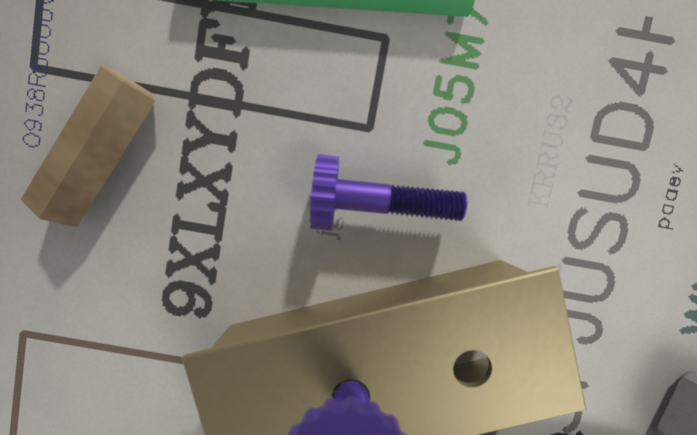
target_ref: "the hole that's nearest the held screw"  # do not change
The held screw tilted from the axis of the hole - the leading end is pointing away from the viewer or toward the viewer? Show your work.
Leading end at (351, 399)
10 mm back along its center line: (350, 414)
If it were straight, that would be at (352, 428)
The difference has a component of 13.2 px toward the viewer
At about 4.71 px/mm, that's 13.2 / 4.71 = 2.8 mm
Its rear end leans asin(2.8 / 10) = 16° that way, so its leading end points away from the viewer
Final answer: away
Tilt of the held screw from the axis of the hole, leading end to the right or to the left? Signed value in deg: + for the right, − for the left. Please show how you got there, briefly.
Leading end at (351, 399)
10 mm back along its center line: (350, 414)
If it were straight, that would be at (352, 428)
The difference has a component of 1.2 px to the left
At about 4.99 px/mm, that's 1.2 / 4.99 = 0.2 mm
Its rear end leans asin(0.2 / 10) = 1° that way, so its leading end points to the right
Final answer: 1
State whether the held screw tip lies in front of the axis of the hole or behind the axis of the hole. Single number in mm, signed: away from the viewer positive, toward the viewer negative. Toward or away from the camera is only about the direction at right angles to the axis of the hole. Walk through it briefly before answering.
Leading end at (351, 399), hole at (350, 397)
Gap along the axis ≈ 1.2 mm
Pushed straight in, it lands at (351, 396)
Its miss has a component of 1.3 px toward the viewer
Scale that way ≈ 4.11 px/mm
Offset = 1.3 / 4.11 = 0.3 mm
Final answer: -0.3
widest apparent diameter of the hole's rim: 39 px
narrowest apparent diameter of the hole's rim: 37 px
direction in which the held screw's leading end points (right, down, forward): [0.03, 0.19, 0.98]
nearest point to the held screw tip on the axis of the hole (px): (350, 400)
